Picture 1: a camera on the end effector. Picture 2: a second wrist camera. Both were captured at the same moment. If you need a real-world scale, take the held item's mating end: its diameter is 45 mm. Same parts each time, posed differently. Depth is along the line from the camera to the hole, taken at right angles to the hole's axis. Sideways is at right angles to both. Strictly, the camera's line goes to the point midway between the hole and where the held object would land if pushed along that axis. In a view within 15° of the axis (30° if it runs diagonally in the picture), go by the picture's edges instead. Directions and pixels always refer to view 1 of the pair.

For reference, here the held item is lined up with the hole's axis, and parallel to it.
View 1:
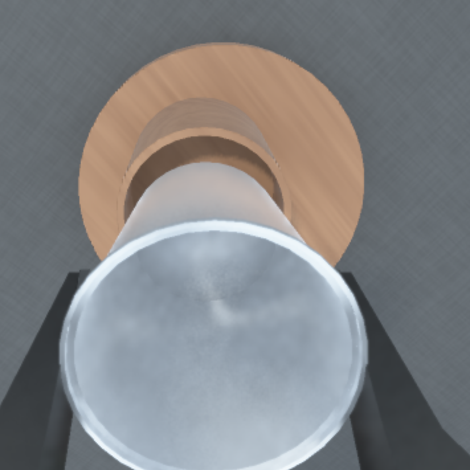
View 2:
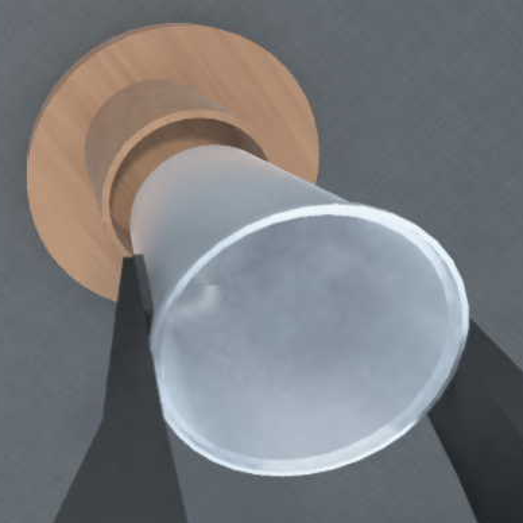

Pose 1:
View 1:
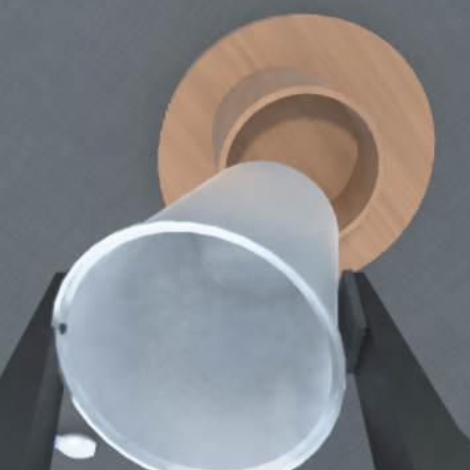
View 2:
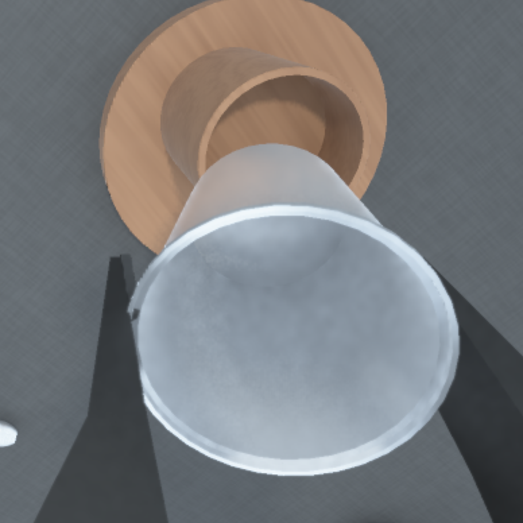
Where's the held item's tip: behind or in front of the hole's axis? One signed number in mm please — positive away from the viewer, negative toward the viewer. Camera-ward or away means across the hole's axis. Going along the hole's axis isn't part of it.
1.3

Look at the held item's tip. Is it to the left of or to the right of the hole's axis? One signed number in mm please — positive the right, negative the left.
-19.7
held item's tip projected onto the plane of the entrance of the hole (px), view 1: [251, 200]

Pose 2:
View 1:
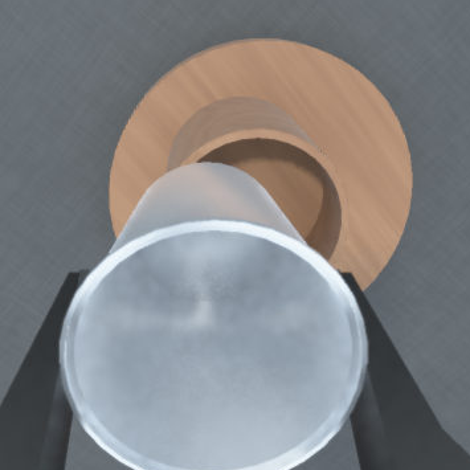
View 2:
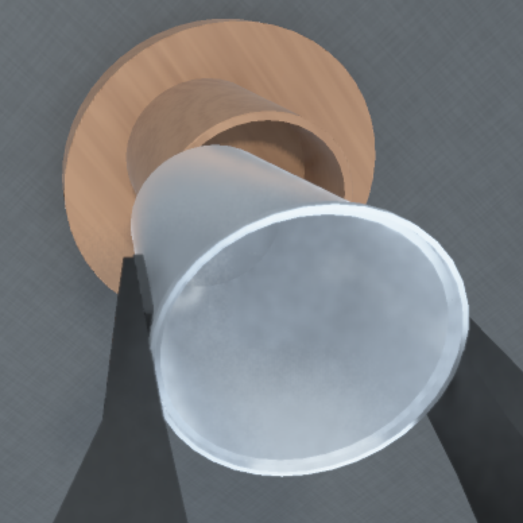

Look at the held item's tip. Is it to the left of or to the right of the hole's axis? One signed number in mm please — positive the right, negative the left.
-15.1

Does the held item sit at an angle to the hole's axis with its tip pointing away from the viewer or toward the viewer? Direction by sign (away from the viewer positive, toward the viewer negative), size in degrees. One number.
0
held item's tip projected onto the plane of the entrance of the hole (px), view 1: [205, 232]
